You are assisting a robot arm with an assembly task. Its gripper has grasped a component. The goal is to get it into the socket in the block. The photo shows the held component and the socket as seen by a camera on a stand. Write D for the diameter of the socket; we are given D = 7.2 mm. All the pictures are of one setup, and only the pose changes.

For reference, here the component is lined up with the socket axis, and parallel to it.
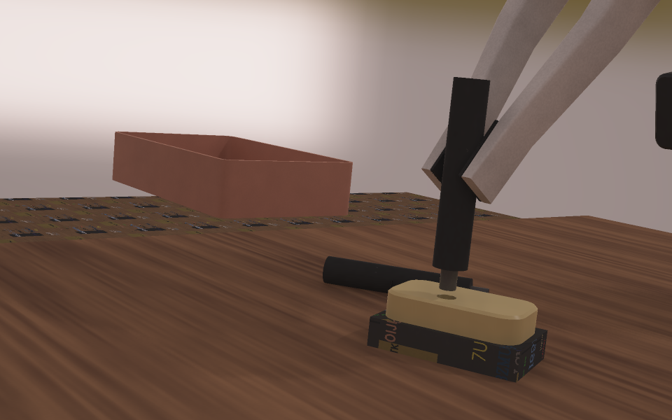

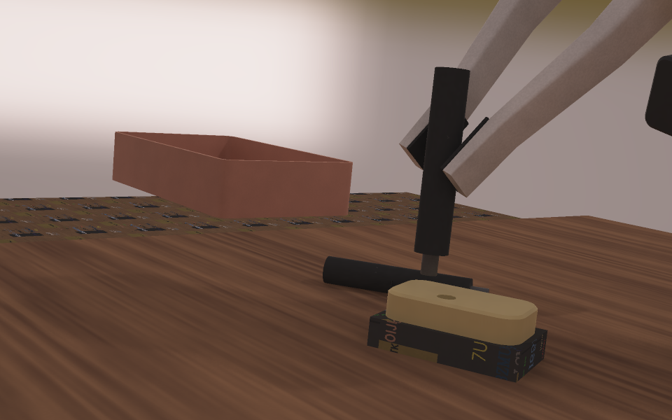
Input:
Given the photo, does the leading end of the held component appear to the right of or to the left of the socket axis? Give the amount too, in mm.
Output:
7.5 mm left
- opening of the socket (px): (446, 296)
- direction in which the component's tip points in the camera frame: [-0.11, 0.99, 0.09]

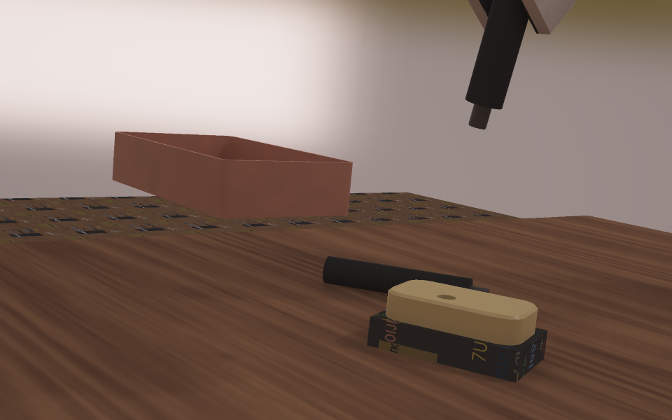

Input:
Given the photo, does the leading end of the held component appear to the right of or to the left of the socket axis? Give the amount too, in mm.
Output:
3.7 mm right
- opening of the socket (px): (446, 296)
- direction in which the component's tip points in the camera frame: [-0.23, 0.93, 0.30]

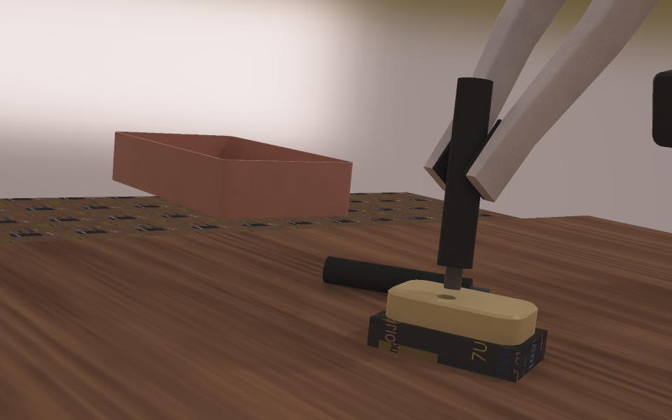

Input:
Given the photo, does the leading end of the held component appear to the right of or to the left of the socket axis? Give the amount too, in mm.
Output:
1.6 mm right
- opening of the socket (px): (446, 296)
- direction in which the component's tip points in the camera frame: [-0.11, 0.99, 0.02]
